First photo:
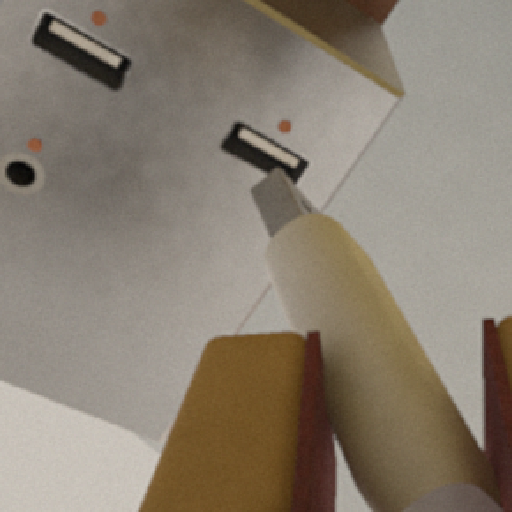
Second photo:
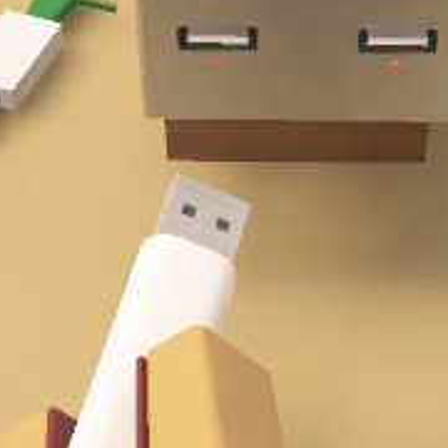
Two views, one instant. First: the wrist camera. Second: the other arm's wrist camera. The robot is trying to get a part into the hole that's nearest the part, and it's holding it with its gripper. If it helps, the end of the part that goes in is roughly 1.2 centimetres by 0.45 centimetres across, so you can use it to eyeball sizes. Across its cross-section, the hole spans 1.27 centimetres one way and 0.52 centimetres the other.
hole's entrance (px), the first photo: (266,155)
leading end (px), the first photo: (293,209)
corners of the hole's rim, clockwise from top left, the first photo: (237,119), (311,162), (293,188), (220,148)
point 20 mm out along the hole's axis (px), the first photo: (266,218)
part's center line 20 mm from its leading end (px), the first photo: (340,304)
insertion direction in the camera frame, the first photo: [-0.11, -0.57, 0.82]
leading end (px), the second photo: (210,195)
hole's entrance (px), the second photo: (217,38)
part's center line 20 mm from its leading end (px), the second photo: (174,306)
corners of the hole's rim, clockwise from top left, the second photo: (176,25), (257,26), (257,51), (177,50)
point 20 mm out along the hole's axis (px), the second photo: (212,126)
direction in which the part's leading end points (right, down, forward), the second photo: [0.20, -0.72, 0.67]
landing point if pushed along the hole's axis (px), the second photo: (217,68)
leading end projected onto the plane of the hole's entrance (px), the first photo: (288,121)
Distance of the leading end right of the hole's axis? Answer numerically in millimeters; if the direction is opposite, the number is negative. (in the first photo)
3
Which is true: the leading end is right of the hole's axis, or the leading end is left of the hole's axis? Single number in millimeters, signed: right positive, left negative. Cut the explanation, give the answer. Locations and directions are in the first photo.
3
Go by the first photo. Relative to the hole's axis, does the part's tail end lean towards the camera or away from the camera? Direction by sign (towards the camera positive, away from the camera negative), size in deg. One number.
-2.9
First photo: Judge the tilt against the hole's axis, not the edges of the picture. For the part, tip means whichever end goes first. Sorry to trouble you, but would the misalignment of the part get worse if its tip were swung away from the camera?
No
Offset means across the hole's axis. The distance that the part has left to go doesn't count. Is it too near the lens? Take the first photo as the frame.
Yes
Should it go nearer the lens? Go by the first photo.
No
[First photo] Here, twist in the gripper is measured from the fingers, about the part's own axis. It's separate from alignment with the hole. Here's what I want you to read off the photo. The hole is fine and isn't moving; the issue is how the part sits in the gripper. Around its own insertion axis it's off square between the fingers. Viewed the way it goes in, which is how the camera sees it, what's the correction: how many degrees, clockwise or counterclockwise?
29.2 degrees clockwise
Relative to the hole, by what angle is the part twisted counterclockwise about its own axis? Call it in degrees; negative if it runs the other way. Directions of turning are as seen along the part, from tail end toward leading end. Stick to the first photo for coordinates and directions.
-21.3
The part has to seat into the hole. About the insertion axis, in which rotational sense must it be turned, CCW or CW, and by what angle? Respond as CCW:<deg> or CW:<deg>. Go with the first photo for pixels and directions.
CCW:21.3
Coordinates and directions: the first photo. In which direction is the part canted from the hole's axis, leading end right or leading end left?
left
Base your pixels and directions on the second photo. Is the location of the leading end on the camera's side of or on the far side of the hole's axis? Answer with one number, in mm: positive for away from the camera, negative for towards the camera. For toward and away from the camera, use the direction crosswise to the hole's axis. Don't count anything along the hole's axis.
6
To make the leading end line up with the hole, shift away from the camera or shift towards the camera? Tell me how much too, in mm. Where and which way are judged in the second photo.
6 mm towards
